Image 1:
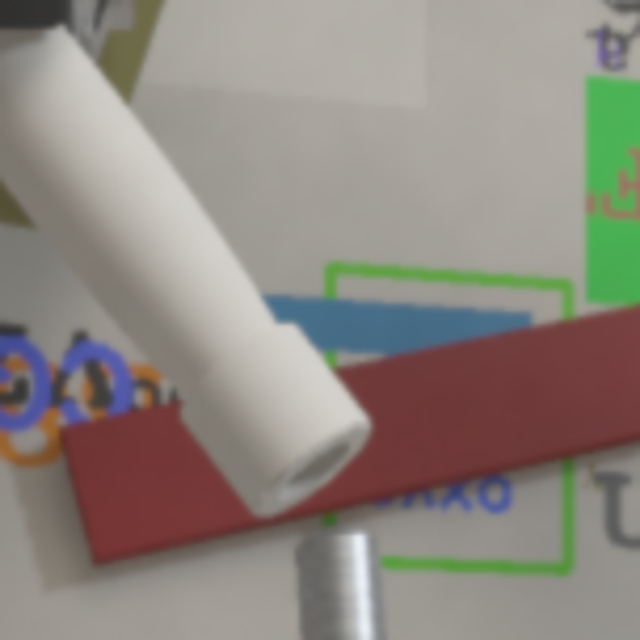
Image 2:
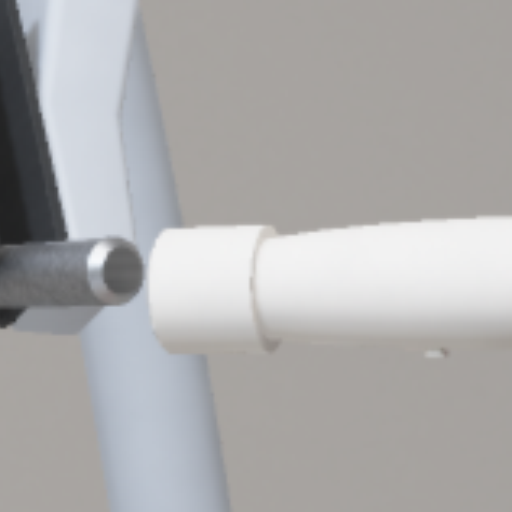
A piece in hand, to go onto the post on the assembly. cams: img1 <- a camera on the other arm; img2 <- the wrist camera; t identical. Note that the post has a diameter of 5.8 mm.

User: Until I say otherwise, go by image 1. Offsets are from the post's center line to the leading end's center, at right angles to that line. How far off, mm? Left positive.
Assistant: 1.2 mm

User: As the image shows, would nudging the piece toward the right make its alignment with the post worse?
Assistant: No

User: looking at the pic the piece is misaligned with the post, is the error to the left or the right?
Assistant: to the left

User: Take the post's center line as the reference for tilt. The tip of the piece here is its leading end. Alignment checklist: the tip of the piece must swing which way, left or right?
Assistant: left

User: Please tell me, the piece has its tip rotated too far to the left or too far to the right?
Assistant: Too far to the right.

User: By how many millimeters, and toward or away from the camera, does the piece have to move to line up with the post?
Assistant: 1.7 mm toward the camera.

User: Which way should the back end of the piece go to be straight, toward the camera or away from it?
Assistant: Away from the camera, by 4°.
